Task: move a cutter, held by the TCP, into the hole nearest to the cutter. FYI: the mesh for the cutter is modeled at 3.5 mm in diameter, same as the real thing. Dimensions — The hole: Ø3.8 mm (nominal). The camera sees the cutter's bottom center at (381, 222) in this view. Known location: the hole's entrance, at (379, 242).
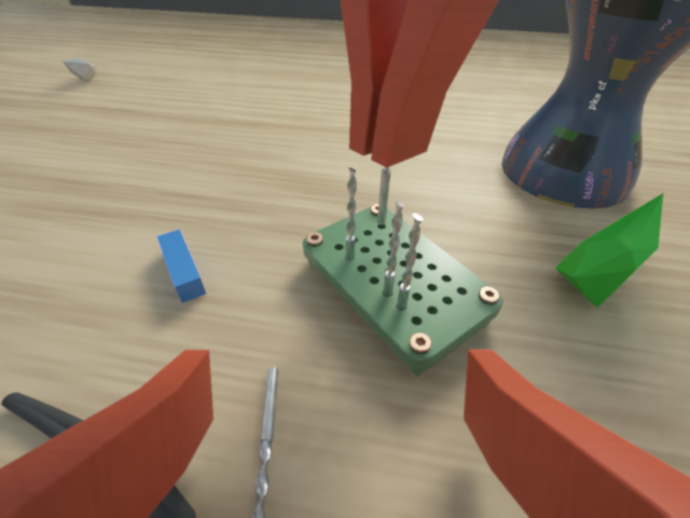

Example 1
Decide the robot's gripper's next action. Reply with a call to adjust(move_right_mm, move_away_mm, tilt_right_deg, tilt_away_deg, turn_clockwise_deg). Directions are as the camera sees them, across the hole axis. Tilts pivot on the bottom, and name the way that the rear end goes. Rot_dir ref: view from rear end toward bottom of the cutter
adjust(0.0, 0.1, 0, 0, 0)
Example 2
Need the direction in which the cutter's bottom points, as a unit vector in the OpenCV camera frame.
[-0.01, 0.71, 0.70]
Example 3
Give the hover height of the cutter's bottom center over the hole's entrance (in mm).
10.3 mm
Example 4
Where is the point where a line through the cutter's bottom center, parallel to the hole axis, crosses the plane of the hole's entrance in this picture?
(379, 242)
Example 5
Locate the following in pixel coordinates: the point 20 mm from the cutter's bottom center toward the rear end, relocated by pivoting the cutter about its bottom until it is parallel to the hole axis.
(385, 178)
